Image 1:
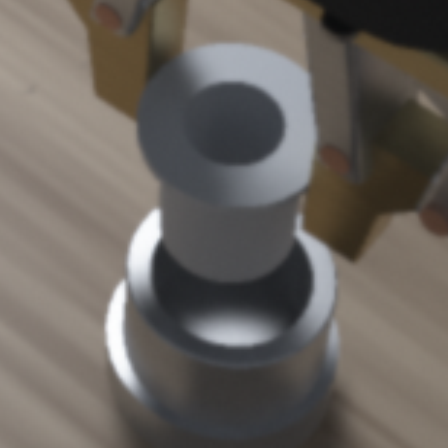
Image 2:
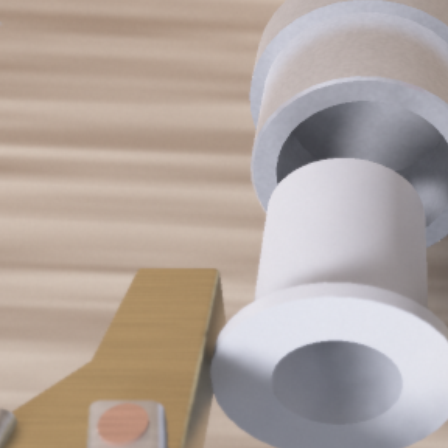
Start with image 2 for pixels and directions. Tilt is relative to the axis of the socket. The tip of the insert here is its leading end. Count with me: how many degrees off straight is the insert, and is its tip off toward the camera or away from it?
3.2 degrees, toward the camera.

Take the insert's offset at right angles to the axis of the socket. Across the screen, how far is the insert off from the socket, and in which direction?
2 mm to the left

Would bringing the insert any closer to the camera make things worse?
Yes

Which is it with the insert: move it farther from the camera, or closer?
Move it farther from the camera, 1 mm.
